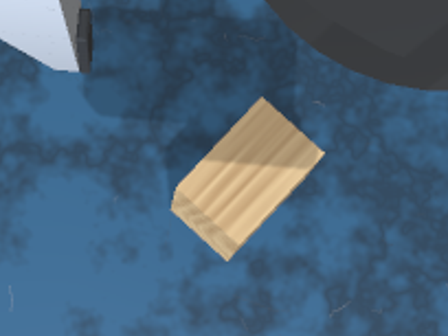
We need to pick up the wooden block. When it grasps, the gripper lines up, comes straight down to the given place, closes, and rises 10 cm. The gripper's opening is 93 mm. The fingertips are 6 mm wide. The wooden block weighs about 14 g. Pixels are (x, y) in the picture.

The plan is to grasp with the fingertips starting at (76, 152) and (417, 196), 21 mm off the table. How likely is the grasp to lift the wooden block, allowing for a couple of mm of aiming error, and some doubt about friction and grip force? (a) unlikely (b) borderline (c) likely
c
